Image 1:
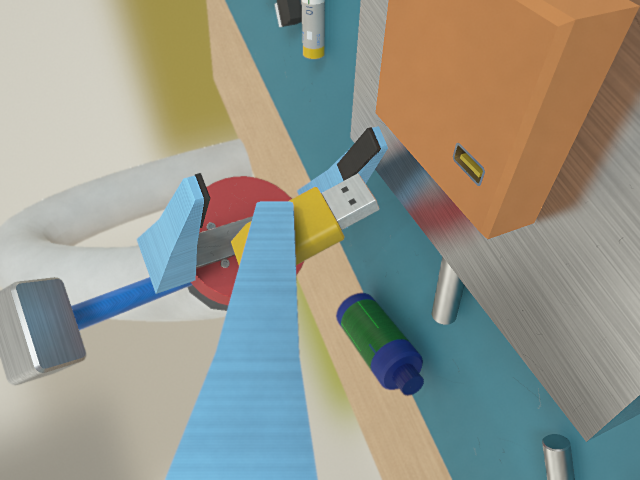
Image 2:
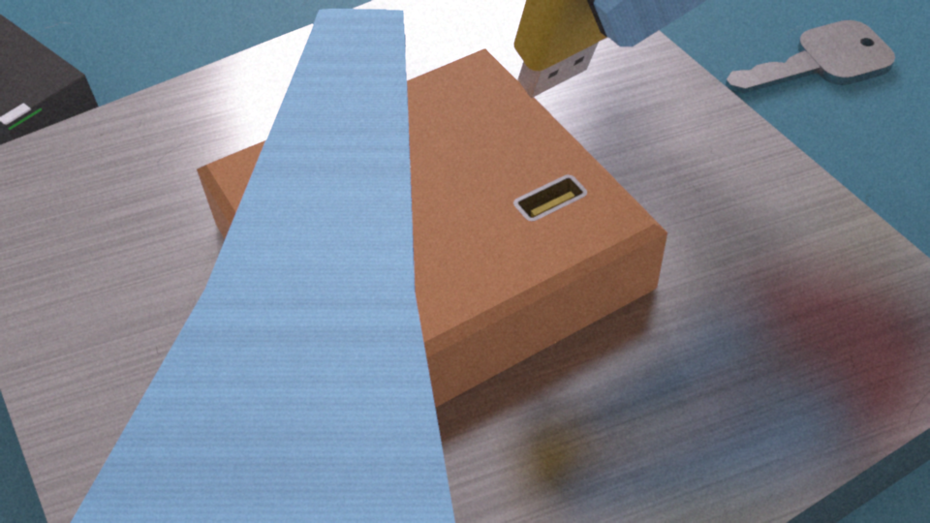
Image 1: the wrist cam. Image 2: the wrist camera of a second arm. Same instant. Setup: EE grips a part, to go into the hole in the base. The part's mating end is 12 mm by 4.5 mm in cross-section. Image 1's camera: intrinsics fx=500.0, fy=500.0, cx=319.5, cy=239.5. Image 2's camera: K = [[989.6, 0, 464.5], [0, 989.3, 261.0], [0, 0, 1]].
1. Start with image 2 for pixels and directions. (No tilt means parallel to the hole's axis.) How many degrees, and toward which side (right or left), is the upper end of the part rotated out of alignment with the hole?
10° to the right

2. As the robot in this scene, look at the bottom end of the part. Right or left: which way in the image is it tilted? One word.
left

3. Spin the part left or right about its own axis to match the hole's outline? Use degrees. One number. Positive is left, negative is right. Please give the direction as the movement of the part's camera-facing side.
+2

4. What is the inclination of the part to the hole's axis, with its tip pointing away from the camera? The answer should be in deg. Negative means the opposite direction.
+18

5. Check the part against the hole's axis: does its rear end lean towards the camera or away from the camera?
Towards

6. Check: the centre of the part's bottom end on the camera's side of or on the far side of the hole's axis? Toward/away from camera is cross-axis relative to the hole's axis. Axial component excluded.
Camera's side

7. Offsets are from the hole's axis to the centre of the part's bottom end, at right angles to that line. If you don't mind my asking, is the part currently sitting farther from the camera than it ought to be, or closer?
closer

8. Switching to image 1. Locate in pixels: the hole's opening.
(468, 164)

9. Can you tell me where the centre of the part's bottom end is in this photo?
(369, 190)

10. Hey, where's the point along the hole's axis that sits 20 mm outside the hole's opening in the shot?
(409, 181)

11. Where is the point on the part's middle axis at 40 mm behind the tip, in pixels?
(242, 259)

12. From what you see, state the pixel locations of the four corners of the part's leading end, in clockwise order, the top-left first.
(358, 172), (376, 199), (380, 209), (362, 182)

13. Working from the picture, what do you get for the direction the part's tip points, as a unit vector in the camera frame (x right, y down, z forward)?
[0.88, -0.47, -0.03]

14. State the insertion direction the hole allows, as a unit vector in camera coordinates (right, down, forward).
[0.92, -0.29, 0.28]

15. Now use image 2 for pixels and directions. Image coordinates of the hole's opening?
(550, 197)

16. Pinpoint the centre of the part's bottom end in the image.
(552, 74)

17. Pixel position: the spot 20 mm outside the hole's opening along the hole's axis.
(554, 123)

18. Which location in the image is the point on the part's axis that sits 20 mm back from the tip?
(577, 7)

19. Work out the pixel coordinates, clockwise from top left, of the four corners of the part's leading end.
(516, 79), (573, 50), (587, 70), (530, 99)

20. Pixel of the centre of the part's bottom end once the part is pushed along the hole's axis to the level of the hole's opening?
(546, 200)

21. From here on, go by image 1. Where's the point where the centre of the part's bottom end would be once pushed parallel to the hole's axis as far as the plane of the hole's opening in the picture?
(466, 162)

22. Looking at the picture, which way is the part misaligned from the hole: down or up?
Up

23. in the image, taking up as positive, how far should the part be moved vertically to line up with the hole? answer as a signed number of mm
-0.6 mm
